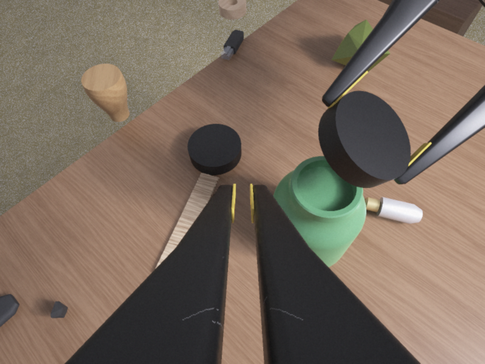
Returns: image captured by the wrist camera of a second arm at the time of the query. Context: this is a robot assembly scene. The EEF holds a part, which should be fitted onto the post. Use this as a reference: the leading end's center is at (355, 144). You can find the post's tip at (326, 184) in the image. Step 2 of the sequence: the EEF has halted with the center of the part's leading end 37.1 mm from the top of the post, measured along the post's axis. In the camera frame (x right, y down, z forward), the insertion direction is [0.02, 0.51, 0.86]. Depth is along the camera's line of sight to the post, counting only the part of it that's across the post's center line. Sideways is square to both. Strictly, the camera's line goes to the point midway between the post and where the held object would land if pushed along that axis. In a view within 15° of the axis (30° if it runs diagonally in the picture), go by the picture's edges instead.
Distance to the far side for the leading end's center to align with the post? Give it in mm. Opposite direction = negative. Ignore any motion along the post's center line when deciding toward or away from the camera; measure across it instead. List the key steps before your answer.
Leading end at (355, 144), post at (326, 184)
Gap along the axis ≈ 37.1 mm
Pushed straight on, it lands at (340, 177)
Its miss has a component of 12.1 px to the far side
Scale that way ≈ 1.21 px/mm
Offset = 12.1 / 1.21 = 10.0 mm
So: -10.0

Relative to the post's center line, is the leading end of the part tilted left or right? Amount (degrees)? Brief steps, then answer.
Leading end at (355, 144)
10 mm back along its center line: (367, 137)
If it were straight, that would be at (360, 134)
The difference has a component of 8.3 px right
At about 1.81 px/mm, that's 8.3 / 1.81 = 4.6 mm
Its rear end leans asin(4.6 / 10) = 27° that way, so its leading end points left
So: left, 27°

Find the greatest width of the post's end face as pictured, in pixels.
71 px

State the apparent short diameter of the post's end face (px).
58 px

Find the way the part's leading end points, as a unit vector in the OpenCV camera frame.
[-0.41, 0.31, 0.86]
